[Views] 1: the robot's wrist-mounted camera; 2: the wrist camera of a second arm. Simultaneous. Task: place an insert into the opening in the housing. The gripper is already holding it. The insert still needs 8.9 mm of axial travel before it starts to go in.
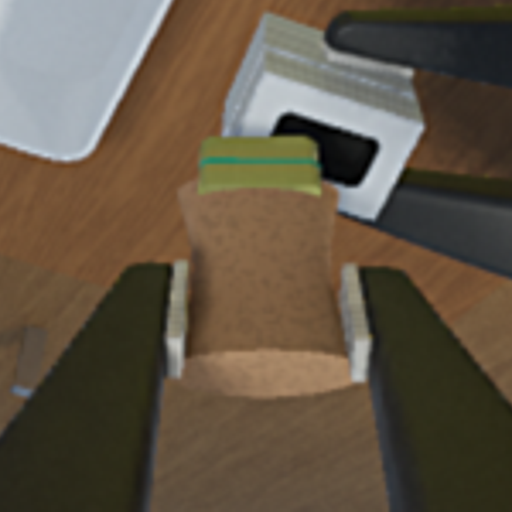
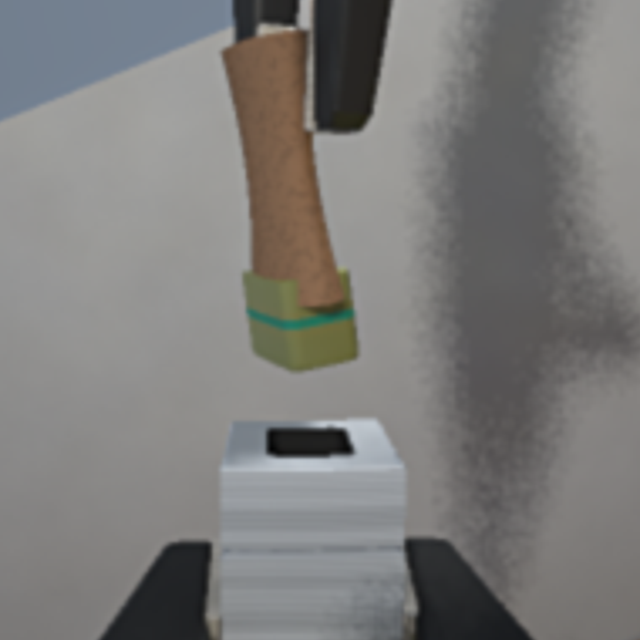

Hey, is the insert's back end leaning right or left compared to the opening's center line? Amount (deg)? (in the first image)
1.5° right

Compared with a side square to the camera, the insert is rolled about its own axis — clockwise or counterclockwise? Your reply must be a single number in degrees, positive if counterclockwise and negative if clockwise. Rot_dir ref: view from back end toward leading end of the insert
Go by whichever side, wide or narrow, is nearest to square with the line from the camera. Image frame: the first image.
-3.7

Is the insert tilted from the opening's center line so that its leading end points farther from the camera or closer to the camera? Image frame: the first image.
Closer

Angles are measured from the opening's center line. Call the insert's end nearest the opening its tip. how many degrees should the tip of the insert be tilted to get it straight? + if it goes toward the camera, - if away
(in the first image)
-8.8°

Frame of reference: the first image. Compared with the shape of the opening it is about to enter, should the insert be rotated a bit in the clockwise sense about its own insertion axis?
Yes

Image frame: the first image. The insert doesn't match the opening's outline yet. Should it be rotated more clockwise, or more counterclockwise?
It should be rotated more clockwise.

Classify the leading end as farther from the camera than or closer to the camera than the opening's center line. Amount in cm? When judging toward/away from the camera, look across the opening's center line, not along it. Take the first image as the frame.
0.41 cm closer

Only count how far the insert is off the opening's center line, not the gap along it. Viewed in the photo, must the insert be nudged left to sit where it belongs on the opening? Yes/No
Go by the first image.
No

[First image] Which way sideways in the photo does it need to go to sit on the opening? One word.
right

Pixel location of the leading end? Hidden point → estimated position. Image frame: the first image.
(257, 159)

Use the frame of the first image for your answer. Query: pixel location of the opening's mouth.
(321, 150)

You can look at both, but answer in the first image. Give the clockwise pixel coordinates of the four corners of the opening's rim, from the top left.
(282, 107), (385, 141), (359, 191), (257, 159)

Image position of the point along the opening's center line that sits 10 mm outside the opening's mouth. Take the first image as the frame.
(324, 184)

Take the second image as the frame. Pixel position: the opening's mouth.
(308, 441)

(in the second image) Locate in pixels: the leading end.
(304, 356)

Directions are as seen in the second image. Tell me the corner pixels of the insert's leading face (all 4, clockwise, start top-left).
(251, 353), (313, 341), (361, 358), (294, 373)

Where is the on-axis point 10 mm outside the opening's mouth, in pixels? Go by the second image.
(308, 358)

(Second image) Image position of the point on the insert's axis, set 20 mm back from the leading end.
(283, 201)

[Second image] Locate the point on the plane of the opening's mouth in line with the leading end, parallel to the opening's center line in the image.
(304, 424)

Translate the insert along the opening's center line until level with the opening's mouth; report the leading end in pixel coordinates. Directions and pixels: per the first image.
(258, 130)

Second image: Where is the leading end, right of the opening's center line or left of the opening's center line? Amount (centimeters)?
0.05 cm left
